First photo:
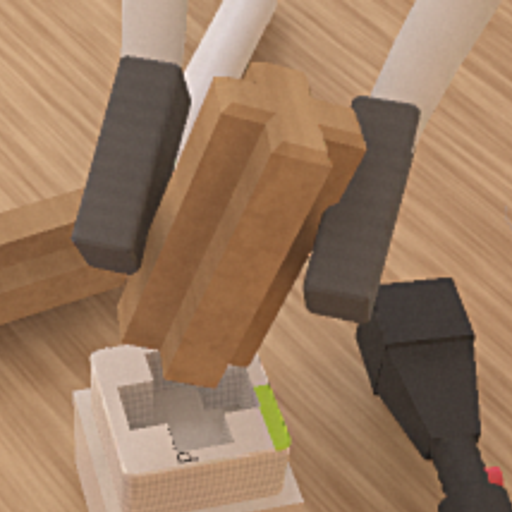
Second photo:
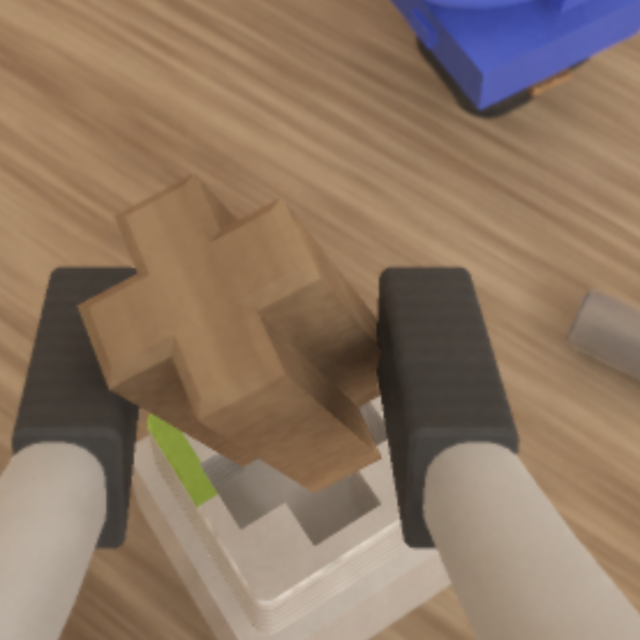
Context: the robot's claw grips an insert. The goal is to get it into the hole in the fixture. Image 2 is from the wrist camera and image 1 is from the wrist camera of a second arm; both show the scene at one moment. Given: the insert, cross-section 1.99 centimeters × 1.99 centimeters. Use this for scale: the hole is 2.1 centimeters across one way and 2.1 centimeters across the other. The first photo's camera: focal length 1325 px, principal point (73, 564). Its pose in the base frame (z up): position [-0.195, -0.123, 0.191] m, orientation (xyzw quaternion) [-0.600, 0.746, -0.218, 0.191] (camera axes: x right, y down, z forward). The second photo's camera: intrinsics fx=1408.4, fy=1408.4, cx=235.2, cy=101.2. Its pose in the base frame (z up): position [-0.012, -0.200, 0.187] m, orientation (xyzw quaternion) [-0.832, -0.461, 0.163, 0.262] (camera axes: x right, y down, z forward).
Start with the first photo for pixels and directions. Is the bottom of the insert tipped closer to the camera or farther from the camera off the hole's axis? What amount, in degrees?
7 deg closer
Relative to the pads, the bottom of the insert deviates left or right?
Left
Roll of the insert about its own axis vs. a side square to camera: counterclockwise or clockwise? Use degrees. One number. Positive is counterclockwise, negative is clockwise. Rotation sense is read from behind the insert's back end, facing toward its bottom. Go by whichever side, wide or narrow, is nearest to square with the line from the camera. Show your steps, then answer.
Across its bottom, its midline runs from (124, 331) to (234, 353)
Square to the camera, that would run from (127, 317) to (233, 368)
So it's rolled about 22° counterclockwise
=> 22
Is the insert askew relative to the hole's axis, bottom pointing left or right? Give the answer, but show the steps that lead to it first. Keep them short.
Bottom at (180, 342)
30 mm back along its center line: (259, 177)
If it were straight, that would be at (190, 182)
The difference has a component of 69.2 px right
At about 7.66 px/mm, that's 69.2 / 7.66 = 9.0 mm
Its back end leans asin(9.0 / 30) = 17° that way, so its bottom points left
=> Left
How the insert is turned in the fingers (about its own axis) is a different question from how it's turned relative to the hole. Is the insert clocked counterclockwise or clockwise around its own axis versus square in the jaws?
Counterclockwise
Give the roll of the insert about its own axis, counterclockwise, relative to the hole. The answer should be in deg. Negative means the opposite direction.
-10
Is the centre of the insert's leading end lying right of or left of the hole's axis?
Left
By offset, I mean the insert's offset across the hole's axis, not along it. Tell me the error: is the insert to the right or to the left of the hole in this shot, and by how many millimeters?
To the left, 1.8 millimeters
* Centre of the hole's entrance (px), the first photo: (188, 396)
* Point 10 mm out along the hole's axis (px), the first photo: (191, 353)
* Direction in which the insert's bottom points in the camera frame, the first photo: [-0.29, 0.60, 0.74]
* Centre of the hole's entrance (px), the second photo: (297, 449)
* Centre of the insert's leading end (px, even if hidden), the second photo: (312, 393)
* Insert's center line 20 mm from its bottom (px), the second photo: (261, 349)
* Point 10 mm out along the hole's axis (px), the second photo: (297, 414)
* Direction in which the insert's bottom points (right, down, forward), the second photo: [0.29, 0.39, 0.87]
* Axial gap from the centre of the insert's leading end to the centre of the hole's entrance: 12.9 mm
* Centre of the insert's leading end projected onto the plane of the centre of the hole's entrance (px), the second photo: (310, 440)
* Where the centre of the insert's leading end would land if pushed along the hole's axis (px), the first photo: (176, 399)
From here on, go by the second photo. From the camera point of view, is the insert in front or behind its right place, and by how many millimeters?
Behind, 1.2 mm
